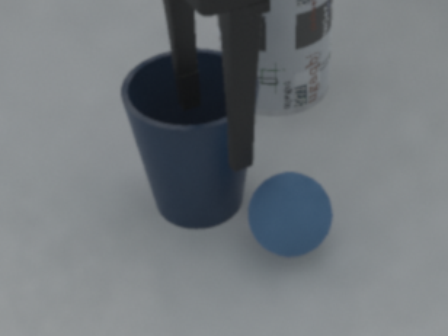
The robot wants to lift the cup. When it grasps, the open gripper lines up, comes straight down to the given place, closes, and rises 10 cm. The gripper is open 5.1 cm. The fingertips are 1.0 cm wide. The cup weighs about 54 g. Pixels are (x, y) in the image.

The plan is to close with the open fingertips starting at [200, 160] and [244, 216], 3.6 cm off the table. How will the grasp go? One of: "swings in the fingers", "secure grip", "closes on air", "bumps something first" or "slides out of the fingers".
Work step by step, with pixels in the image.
Way in: clear.
The fingers overlap it by 4.5 cm from their tips.
Width at the pads: 0.8 cm
Once gripped, the pads press on it head-on.
Weight: about 54 g
Center of mass: [195, 148], 3.1 cm horizontally from the middle of where it's gripped
The pads can hold that.
Answer: secure grip
